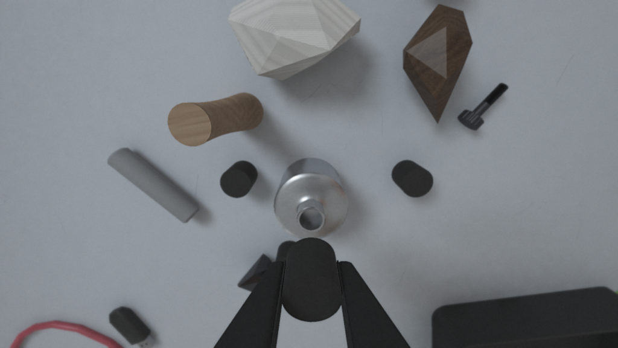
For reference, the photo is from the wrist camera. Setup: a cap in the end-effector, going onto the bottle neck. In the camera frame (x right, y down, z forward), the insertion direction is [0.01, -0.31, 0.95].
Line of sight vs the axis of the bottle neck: 29°
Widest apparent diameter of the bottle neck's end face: 29 px
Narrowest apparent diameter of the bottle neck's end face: 25 px
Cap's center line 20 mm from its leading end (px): (311, 297)
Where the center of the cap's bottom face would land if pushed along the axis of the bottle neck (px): (311, 218)
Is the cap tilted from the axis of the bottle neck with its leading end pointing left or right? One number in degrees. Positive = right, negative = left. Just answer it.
-1
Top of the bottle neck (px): (311, 220)
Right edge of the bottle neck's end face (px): (325, 220)
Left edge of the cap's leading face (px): (286, 258)
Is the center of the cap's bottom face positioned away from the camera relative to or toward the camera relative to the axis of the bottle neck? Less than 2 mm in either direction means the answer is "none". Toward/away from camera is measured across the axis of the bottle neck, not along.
none
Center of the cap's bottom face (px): (311, 257)
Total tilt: 1°
